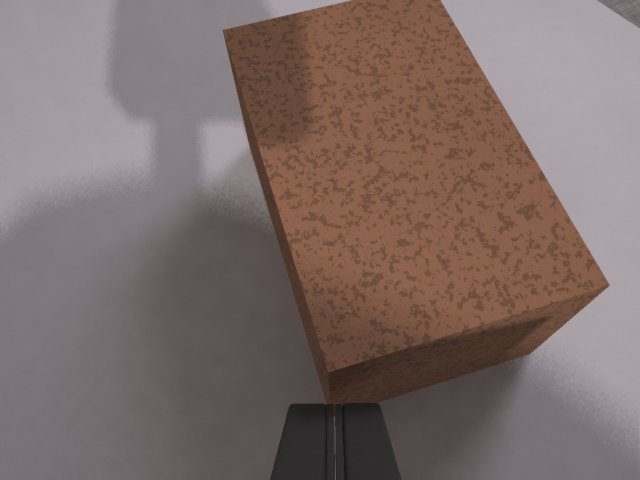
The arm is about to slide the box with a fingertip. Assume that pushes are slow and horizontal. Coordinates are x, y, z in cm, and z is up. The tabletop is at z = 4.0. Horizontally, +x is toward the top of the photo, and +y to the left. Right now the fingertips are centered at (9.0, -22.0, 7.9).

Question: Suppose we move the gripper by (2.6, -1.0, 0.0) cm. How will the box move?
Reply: It slides along with almost no turn.

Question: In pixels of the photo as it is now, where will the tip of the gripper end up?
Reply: (376, 310)

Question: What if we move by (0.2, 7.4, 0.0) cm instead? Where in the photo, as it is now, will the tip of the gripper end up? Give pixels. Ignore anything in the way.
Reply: (6, 415)

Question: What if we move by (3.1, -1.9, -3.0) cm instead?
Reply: (396, 328)

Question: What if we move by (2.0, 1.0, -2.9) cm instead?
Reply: (299, 364)
